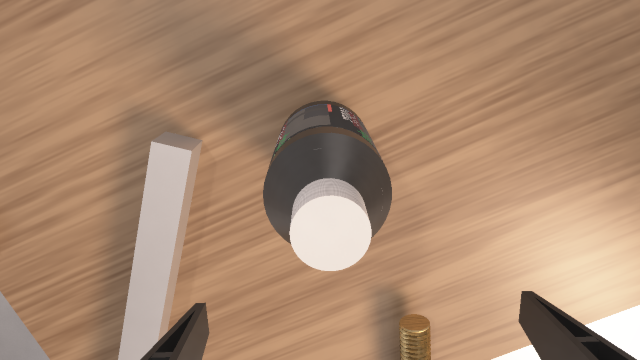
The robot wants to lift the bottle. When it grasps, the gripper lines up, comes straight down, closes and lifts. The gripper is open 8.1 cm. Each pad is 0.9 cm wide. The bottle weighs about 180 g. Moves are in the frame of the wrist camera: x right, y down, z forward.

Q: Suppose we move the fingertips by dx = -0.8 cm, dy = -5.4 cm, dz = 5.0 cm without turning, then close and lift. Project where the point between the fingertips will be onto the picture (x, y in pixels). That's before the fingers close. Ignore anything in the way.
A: (328, 126)

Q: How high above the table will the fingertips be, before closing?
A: 11.1 cm

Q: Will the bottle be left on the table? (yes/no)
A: yes

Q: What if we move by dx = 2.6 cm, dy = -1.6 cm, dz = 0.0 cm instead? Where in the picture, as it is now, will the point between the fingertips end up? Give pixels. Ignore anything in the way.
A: (464, 251)

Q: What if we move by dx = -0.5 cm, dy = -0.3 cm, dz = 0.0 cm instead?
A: (343, 300)
